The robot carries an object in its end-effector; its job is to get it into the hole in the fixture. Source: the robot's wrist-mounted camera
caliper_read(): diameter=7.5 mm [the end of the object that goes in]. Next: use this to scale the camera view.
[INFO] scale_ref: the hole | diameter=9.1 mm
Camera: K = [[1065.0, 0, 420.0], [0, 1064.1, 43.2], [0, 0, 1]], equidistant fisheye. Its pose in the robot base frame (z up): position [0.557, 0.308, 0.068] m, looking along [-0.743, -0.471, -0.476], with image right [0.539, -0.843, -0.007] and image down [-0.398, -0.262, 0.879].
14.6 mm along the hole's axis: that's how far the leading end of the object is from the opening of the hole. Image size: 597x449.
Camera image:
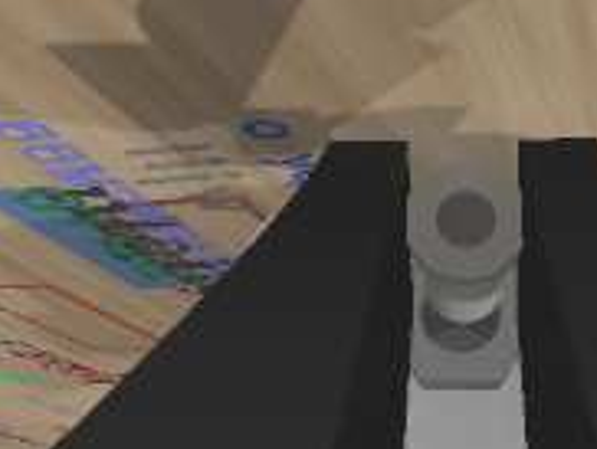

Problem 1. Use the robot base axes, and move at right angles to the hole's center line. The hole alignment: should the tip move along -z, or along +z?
-z
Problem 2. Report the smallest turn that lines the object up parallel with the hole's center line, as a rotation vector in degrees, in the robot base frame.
[0, 0, 0]
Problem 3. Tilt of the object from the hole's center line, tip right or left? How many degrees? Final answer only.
0°
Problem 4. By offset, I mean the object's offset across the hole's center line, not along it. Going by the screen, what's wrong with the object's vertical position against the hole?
It's low
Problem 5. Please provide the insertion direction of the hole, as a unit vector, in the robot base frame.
[-0.83, -0.56, 0.00]
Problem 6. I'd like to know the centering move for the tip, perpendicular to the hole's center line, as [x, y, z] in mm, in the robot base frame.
[-0.1, 0.2, -0.7]
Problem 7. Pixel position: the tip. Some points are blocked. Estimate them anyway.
[463, 285]
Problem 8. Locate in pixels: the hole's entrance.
[460, 313]
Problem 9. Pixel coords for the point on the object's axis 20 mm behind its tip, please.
[465, 220]
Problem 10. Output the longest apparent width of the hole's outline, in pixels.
81 px
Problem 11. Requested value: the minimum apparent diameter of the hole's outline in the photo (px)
77 px
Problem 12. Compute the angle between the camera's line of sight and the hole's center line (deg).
14°
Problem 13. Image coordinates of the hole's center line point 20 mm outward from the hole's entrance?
[462, 263]
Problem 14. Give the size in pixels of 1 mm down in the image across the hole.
8.6
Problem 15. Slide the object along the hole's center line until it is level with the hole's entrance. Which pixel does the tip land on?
[462, 320]
